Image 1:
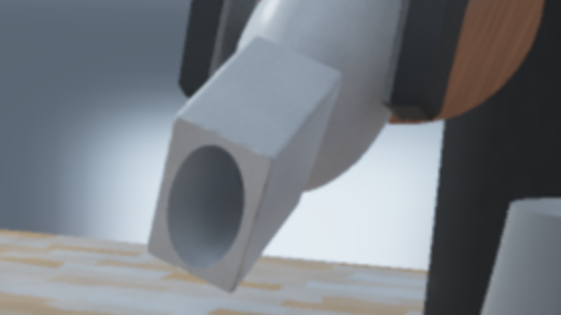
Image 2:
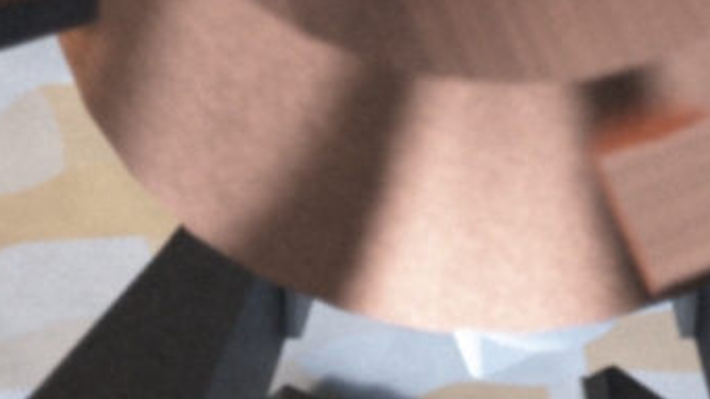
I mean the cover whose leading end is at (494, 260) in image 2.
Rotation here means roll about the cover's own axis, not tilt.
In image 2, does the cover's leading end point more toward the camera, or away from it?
away
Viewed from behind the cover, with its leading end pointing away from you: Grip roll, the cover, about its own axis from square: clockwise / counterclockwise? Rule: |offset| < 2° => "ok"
counterclockwise
